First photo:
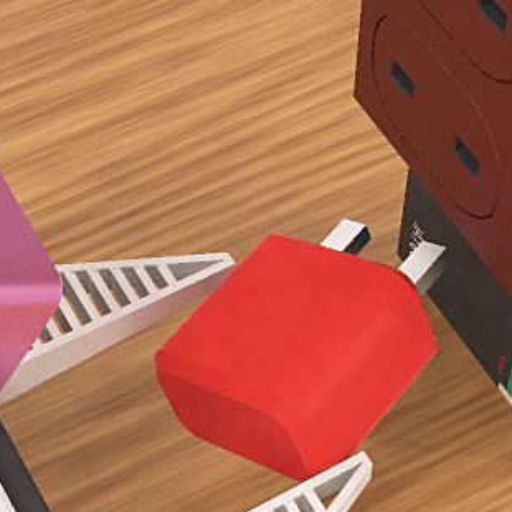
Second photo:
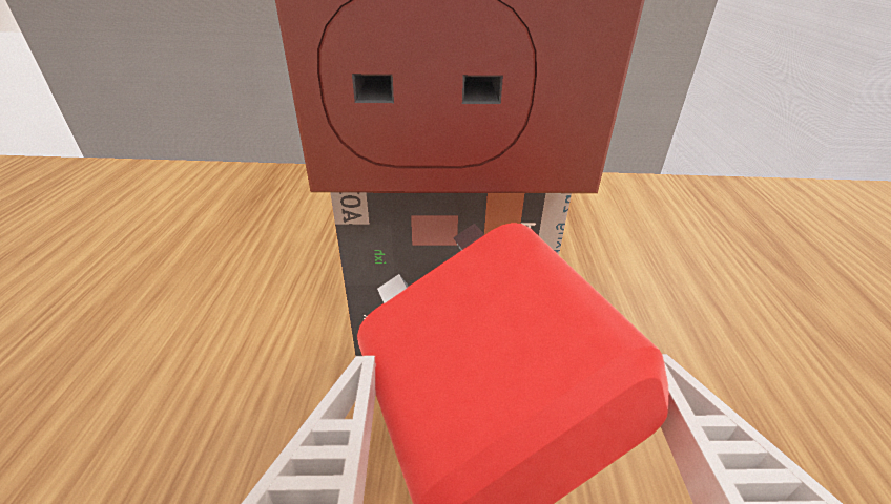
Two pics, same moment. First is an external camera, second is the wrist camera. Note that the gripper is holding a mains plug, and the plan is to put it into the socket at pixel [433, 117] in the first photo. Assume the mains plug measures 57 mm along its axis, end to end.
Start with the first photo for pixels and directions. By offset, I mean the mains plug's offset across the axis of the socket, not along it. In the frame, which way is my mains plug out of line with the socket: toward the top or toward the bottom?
bottom
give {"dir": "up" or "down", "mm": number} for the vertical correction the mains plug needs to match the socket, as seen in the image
{"dir": "up", "mm": 18.7}
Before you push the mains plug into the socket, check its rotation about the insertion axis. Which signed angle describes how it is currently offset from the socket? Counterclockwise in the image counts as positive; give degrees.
+27.1°
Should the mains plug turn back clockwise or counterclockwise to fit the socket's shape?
clockwise
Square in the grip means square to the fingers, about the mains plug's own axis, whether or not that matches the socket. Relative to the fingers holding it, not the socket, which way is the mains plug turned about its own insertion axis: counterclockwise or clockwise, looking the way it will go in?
Counterclockwise
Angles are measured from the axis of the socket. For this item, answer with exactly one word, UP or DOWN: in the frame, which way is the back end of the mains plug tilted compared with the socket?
DOWN
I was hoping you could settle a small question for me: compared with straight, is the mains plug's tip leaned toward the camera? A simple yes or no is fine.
No
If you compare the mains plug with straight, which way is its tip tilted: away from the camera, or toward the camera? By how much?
Away from the camera, 11.5 degrees
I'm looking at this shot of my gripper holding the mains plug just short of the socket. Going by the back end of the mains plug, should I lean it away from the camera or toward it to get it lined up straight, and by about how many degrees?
Away from the camera, 11.5°
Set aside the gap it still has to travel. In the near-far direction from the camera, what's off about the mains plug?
It's too far from the camera.
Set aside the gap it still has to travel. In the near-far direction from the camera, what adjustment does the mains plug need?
Move it nearer the camera.
